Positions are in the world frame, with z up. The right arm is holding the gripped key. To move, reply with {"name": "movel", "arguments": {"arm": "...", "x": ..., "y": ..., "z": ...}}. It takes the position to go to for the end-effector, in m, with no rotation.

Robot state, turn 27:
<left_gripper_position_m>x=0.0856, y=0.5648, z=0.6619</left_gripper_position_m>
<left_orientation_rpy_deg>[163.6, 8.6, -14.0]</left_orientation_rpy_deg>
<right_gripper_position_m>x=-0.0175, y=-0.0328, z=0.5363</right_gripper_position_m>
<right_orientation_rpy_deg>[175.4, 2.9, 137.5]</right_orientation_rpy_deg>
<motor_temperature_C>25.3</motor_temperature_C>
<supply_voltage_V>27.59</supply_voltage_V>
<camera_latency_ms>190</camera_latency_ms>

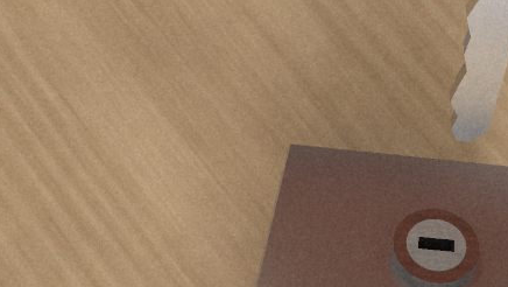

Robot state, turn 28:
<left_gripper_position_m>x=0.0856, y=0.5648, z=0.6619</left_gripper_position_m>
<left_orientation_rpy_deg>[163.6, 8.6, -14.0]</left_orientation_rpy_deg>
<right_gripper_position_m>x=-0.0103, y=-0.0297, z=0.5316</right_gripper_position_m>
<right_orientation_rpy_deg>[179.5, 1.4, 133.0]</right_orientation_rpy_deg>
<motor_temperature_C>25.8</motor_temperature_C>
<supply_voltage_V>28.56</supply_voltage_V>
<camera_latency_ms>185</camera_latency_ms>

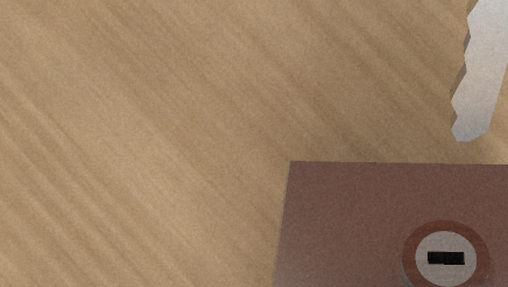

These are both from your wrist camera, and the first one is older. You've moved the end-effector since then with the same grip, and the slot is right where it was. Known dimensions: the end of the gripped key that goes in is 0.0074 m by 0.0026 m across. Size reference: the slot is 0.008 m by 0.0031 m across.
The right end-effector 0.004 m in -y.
{"name": "movel", "arguments": {"arm": "right", "x": -0.0103, "y": -0.0337, "z": 0.5316}}
